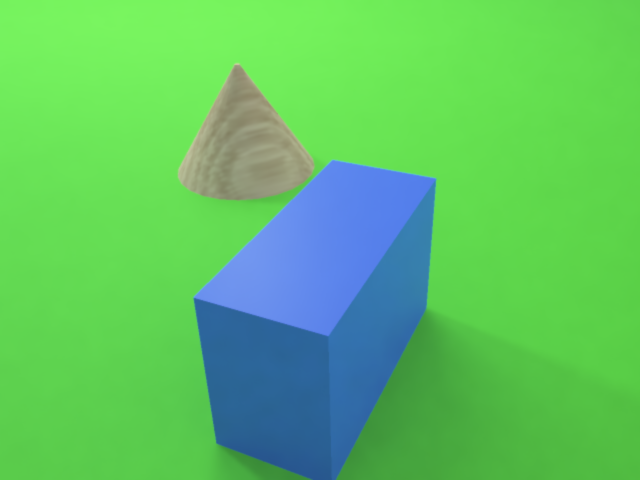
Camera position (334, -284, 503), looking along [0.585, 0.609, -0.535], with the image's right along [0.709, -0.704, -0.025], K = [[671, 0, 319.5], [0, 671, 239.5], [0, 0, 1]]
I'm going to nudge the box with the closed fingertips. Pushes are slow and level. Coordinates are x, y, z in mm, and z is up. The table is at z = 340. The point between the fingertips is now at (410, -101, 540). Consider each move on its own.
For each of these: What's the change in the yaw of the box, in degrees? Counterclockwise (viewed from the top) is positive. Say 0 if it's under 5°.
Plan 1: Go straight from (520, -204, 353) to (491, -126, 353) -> 52
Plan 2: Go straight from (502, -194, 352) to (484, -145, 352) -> 37
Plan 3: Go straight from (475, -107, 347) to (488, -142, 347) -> -22
